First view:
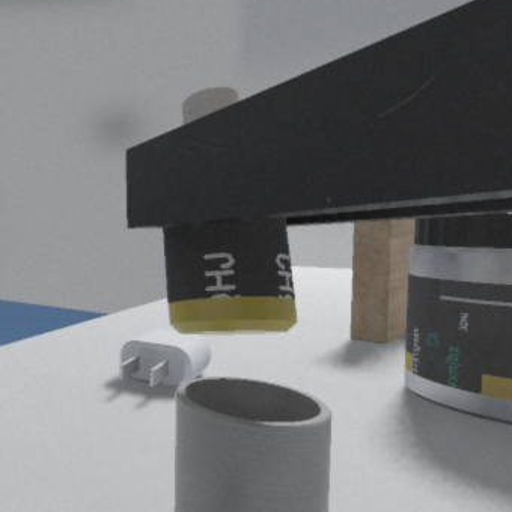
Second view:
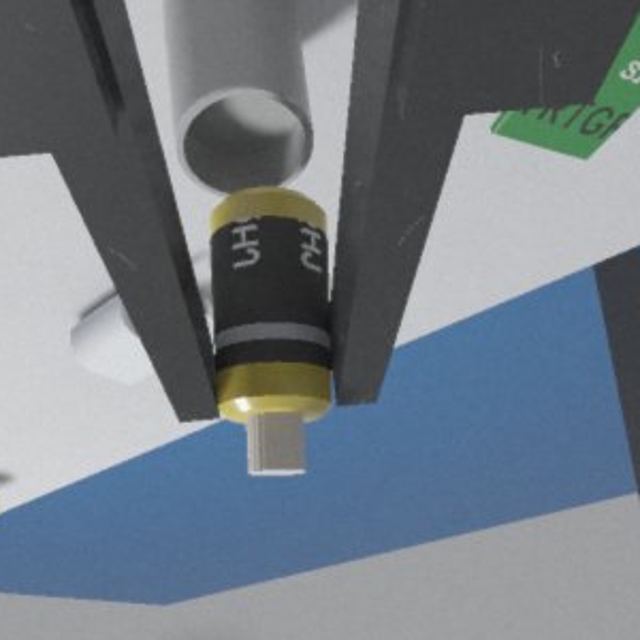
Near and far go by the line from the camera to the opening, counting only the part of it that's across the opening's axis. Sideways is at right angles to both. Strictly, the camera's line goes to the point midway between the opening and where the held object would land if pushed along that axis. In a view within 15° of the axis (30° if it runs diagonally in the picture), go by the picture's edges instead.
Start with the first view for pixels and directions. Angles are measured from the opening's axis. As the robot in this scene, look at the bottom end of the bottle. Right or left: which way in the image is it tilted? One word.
right
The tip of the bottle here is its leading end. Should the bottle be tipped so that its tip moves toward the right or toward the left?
Its tip should move toward the left.
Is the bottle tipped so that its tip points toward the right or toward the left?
Its tip points toward the right.
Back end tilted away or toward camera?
away
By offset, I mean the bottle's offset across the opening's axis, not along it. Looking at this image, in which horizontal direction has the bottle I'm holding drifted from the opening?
To the left.
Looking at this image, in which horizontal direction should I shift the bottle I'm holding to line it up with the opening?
To the right.
